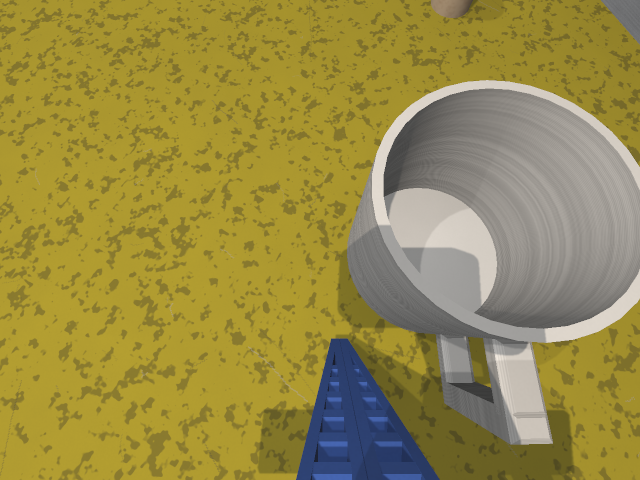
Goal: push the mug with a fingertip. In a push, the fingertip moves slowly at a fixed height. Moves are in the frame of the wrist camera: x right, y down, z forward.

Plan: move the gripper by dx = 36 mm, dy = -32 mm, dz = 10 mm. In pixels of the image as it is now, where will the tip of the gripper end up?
(408, 281)

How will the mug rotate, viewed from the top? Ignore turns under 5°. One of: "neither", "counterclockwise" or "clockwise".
neither

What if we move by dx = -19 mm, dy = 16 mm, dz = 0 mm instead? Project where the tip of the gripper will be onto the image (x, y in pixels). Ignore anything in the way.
(298, 383)

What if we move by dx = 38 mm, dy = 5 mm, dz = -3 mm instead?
(421, 363)

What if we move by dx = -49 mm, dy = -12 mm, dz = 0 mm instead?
(236, 325)
